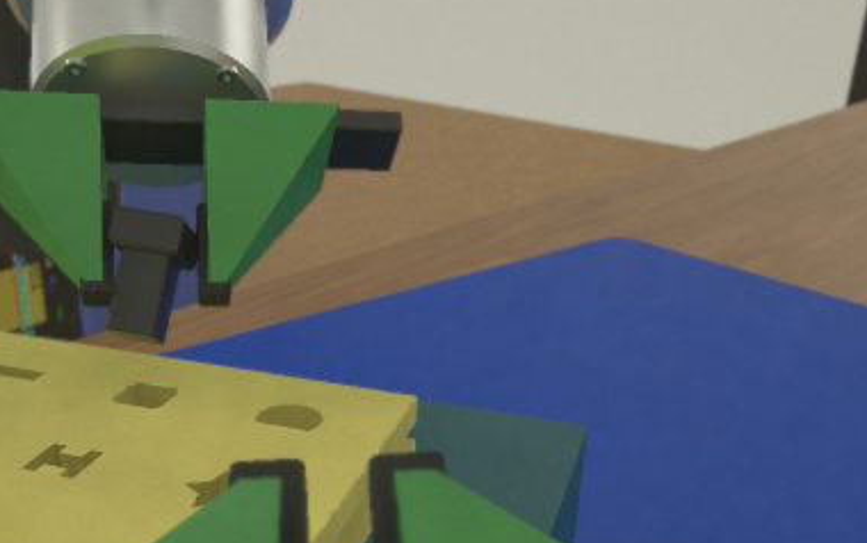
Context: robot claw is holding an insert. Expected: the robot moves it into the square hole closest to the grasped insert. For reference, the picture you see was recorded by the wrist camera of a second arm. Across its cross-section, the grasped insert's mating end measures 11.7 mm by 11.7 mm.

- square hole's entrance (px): (146, 394)
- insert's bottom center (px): (134, 337)
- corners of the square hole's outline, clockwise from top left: (110, 400), (136, 381), (182, 388), (157, 409)
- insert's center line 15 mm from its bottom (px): (148, 274)
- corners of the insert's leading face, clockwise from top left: (104, 328), (150, 336), (163, 345), (119, 337)
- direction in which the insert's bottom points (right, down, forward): [-0.19, 0.98, -0.09]
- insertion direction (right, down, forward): [-0.02, 0.89, 0.45]
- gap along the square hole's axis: 15.0 mm
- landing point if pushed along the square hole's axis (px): (139, 396)
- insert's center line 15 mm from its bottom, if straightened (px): (129, 274)
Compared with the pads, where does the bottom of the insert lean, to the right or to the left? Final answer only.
left
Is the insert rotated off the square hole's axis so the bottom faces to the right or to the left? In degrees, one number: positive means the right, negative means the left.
-16
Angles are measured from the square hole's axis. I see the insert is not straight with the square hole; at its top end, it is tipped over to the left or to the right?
It is tipped to the right.
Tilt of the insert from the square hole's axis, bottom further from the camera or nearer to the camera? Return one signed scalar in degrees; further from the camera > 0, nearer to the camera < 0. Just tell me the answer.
-29
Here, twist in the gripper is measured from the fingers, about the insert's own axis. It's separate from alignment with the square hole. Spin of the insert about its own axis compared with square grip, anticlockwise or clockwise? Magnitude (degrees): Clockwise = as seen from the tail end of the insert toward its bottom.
clockwise, 15°
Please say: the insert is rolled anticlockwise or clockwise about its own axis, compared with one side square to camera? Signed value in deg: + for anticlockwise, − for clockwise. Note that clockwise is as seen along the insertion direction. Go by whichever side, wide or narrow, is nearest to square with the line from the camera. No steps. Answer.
-18
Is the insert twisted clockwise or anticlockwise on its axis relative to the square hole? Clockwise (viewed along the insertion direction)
anticlockwise
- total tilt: 33°
